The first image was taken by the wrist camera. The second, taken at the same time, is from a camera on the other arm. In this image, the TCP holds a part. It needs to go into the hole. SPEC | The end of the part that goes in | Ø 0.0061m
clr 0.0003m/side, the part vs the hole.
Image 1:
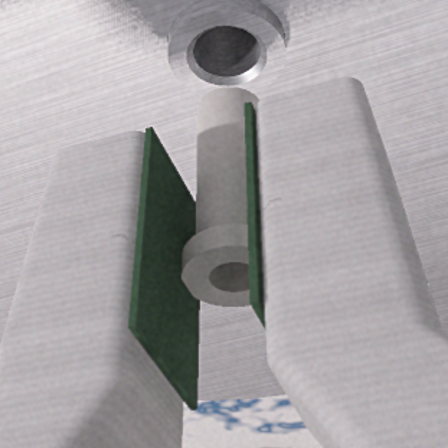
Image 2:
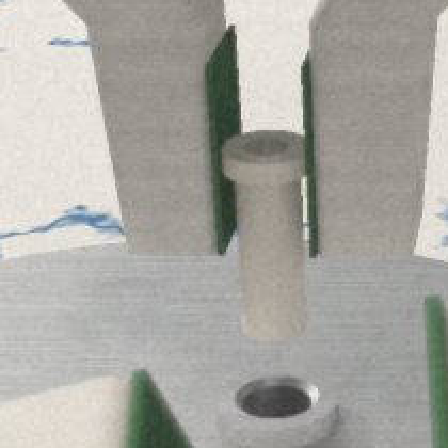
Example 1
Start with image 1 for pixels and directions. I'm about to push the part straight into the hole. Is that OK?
Yes. It's lined up and straight, so slide it straight in.
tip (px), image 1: x=229, y=110
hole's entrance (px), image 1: x=226, y=56
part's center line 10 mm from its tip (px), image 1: x=232, y=194
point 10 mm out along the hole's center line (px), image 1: x=227, y=128
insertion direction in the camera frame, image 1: [0.00, -0.65, 0.76]
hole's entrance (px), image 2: x=276, y=396
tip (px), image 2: x=275, y=326
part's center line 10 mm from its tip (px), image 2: x=270, y=230
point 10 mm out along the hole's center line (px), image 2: x=271, y=304
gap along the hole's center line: 7.7 mm
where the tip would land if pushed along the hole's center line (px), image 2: x=278, y=396
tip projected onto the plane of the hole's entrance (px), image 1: x=228, y=55
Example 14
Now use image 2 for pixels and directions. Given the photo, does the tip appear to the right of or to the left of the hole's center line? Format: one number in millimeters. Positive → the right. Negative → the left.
0.2
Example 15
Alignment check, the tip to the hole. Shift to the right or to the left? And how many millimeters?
left, 0.2 mm
